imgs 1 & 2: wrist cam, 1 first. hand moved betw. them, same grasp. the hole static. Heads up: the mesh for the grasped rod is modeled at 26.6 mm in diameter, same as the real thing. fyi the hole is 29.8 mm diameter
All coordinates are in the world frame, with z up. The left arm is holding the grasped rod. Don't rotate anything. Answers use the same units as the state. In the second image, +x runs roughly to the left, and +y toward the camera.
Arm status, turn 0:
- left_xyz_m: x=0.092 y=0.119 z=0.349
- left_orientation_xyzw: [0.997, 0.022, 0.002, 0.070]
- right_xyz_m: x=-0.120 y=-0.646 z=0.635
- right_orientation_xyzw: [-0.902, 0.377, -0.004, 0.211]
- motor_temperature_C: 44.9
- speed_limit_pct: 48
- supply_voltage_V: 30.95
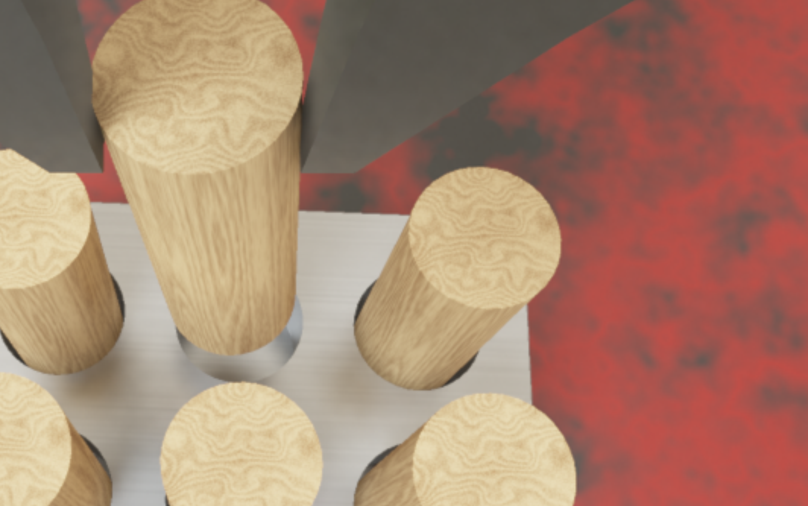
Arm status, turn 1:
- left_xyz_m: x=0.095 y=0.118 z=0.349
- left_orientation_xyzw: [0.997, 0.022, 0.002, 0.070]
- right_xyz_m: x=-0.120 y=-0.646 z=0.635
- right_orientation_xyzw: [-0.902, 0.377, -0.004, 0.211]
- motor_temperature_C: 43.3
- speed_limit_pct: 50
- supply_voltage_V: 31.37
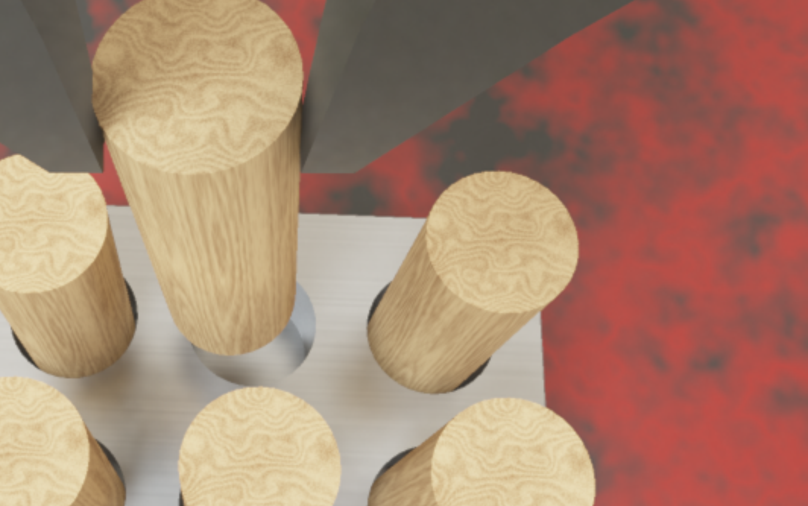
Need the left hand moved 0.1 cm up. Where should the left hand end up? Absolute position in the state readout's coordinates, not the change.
x=0.095 y=0.118 z=0.350
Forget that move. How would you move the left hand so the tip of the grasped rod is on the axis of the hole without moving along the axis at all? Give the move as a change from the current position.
x=-0.005 y=-0.001 z=0.000
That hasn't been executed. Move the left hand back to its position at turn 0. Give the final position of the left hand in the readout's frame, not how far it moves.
x=0.092 y=0.119 z=0.349
